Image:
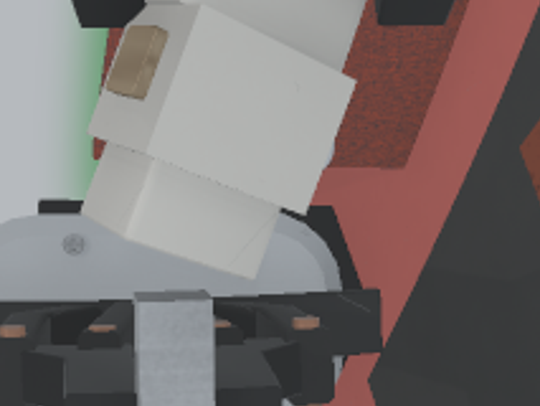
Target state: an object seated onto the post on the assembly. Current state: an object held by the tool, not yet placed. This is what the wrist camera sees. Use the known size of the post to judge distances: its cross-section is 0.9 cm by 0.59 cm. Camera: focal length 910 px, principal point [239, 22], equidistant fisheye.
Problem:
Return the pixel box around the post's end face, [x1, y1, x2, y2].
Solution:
[133, 289, 213, 302]
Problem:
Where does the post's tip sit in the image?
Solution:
[172, 296]
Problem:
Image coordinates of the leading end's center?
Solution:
[164, 247]
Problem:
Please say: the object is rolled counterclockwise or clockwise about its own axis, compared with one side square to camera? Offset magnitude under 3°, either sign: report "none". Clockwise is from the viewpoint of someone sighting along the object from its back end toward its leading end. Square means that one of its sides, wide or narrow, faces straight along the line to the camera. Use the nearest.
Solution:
counterclockwise
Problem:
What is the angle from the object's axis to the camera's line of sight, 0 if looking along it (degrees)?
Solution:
86°
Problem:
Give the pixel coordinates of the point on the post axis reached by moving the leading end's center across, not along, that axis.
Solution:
[171, 246]
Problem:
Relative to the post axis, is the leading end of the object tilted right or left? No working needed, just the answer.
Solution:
left
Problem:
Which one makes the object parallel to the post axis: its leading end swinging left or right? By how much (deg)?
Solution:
right, 21°
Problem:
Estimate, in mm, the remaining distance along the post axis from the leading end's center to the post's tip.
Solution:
6.2 mm
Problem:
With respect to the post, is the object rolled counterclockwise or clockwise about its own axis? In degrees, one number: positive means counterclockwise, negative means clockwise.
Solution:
+20
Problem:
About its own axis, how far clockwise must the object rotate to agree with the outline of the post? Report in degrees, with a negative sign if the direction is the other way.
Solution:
+20
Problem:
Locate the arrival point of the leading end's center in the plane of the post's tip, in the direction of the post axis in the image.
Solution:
[165, 298]
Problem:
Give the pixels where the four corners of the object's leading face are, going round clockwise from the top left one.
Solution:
[76, 212], [198, 254], [257, 283], [124, 239]
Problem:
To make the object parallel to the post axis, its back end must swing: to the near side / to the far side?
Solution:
near side
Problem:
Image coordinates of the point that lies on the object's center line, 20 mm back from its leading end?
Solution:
[224, 91]
